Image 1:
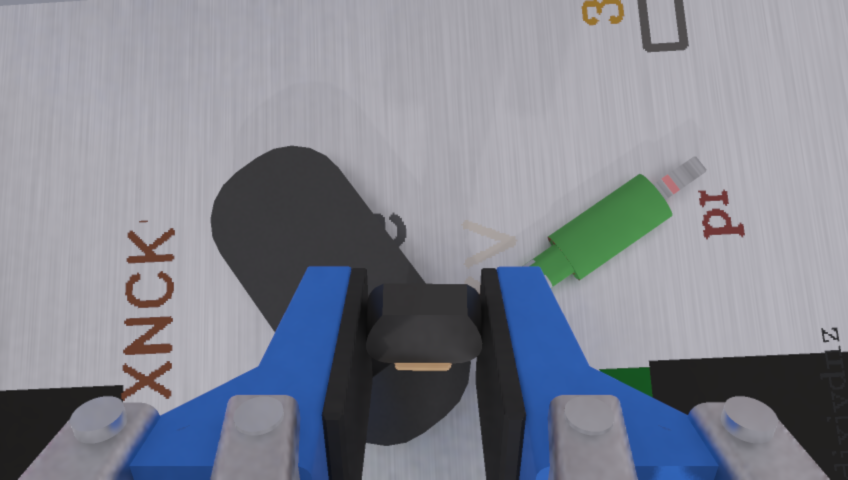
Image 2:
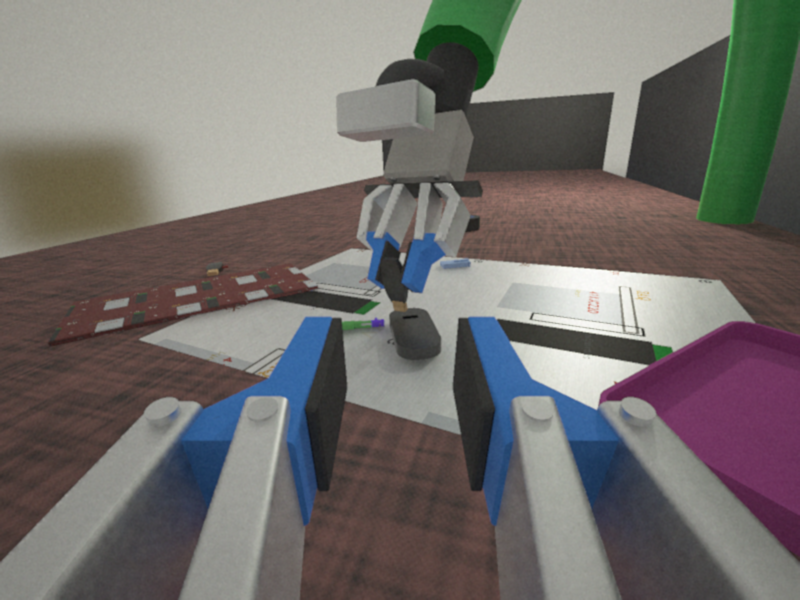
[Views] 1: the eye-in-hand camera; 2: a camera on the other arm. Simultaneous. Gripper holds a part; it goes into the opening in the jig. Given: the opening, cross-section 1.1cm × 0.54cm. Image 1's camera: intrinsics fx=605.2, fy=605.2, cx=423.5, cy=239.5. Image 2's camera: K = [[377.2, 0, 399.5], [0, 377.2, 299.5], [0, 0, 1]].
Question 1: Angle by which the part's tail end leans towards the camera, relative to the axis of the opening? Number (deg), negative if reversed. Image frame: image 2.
9
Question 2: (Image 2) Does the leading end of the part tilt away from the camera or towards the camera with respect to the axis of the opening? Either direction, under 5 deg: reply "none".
Away
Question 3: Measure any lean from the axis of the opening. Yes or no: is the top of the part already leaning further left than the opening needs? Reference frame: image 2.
yes
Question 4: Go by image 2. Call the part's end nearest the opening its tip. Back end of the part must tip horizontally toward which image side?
Right
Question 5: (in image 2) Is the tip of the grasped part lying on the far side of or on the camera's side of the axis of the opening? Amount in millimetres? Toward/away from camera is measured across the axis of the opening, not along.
Far side, 4.9 mm
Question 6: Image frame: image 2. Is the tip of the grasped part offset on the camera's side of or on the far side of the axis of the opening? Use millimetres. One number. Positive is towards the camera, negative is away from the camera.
-4.9
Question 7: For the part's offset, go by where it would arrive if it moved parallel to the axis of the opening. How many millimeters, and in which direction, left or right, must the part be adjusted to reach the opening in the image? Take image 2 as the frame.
6.5 mm, right
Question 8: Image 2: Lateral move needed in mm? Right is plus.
6.5 mm
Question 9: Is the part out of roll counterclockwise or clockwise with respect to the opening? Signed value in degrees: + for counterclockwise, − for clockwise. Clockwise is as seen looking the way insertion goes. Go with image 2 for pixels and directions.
-37
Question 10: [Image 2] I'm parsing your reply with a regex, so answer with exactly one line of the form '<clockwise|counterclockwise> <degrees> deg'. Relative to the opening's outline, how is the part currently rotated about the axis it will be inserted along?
clockwise 37 deg
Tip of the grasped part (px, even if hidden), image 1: (423,358)
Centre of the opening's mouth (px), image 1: (380,352)
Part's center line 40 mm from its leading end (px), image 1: (425,299)
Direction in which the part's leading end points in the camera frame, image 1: [-0.01, 0.36, 0.93]
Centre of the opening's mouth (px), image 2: (410,317)
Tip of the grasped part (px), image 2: (400,309)
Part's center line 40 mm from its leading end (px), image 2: (390,258)
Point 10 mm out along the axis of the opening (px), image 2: (409,303)
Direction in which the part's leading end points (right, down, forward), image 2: [0.18, 0.85, 0.50]
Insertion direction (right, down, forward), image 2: [0.04, 0.93, 0.37]
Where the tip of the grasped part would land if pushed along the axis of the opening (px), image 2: (401,314)
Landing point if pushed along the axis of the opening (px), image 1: (423,358)
